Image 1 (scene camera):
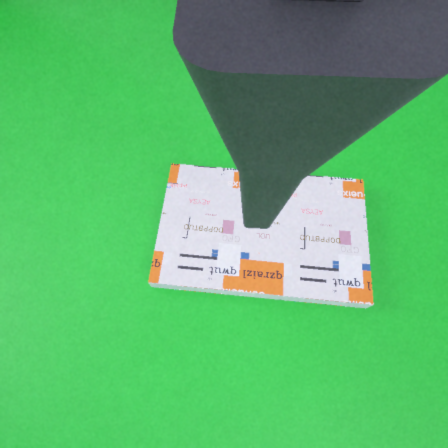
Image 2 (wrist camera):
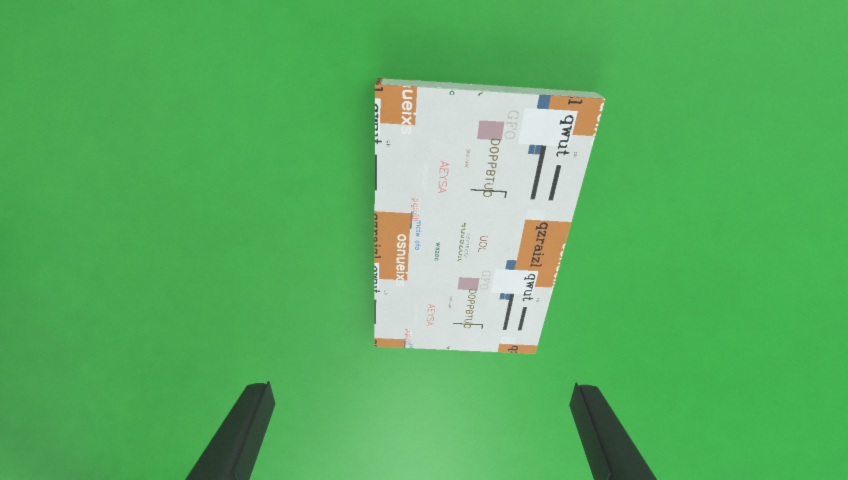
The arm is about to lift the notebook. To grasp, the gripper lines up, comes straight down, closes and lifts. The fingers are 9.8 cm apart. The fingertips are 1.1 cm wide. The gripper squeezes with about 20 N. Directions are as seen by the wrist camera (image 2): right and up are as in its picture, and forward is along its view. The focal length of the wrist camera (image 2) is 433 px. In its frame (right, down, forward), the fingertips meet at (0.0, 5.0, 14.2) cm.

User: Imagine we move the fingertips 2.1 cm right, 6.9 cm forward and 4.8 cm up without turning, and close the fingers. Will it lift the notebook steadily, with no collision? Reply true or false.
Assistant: true

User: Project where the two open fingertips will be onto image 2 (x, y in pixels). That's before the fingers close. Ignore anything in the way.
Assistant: (366, 244) and (567, 245)

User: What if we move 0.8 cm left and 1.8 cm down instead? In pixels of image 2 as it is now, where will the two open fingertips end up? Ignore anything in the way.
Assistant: (248, 446) and (547, 448)

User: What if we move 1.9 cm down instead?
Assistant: (272, 449) and (572, 450)

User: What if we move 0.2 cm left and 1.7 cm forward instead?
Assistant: (284, 376) and (552, 377)

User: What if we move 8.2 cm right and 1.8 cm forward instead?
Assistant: (513, 375) and (778, 376)

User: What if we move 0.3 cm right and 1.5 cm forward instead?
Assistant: (294, 377) and (564, 379)

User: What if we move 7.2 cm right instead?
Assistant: (491, 392) and (790, 394)

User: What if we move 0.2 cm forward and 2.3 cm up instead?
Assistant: (274, 320) and (570, 322)
